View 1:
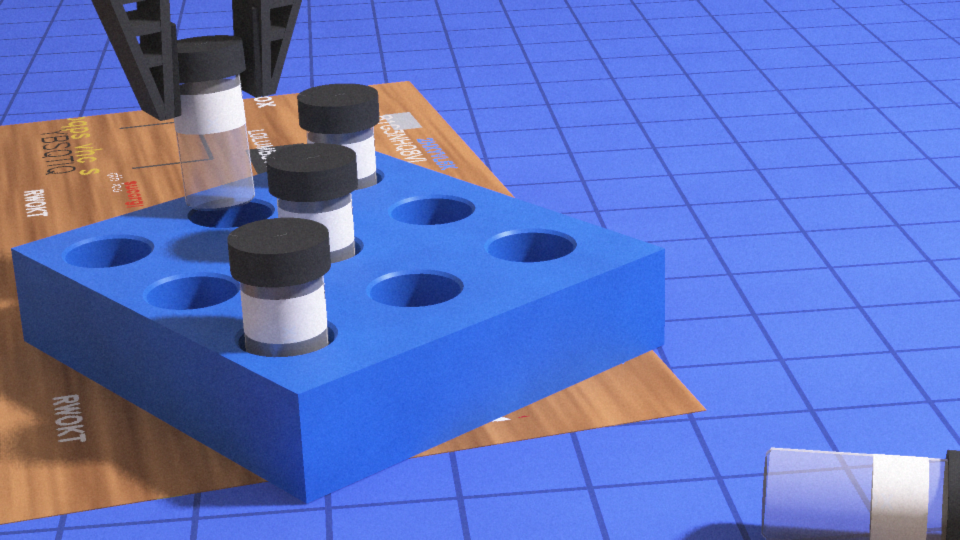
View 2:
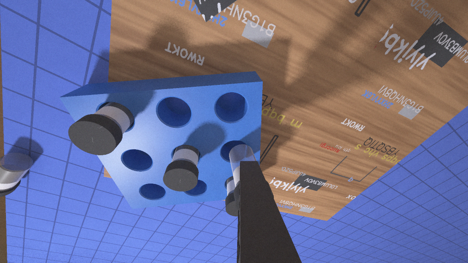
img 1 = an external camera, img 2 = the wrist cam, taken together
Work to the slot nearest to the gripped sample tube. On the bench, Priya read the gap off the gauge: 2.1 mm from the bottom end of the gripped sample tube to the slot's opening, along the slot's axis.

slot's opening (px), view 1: (231, 212)
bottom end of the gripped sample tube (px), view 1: (221, 201)
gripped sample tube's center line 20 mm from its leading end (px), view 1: (212, 135)
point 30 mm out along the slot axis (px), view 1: (222, 114)
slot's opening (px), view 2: (234, 152)
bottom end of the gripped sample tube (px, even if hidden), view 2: (240, 153)
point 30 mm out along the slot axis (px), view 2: (237, 179)
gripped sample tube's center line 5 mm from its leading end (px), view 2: (241, 157)
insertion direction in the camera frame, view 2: [-0.07, -0.54, 0.84]
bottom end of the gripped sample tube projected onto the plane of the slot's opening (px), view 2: (240, 151)
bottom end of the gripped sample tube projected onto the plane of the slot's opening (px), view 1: (221, 208)

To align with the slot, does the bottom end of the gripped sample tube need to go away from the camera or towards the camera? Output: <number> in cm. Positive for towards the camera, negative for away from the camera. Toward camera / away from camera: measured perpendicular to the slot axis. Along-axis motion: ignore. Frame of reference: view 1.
0.42

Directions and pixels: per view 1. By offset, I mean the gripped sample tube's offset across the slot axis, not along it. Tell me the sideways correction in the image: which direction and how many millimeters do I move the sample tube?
Right, 2.7 mm

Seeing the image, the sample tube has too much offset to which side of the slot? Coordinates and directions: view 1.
The left

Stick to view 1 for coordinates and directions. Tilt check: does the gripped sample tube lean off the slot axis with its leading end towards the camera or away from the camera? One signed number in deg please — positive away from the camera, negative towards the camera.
-4

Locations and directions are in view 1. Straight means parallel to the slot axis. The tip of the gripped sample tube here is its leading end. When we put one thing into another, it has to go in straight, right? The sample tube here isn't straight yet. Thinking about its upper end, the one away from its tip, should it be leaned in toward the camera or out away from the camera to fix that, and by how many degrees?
In toward the camera, 4 degrees.

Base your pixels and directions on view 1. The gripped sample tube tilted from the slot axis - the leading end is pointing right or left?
right

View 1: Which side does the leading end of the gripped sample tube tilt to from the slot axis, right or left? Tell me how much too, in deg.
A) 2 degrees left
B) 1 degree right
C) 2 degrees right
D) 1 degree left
C
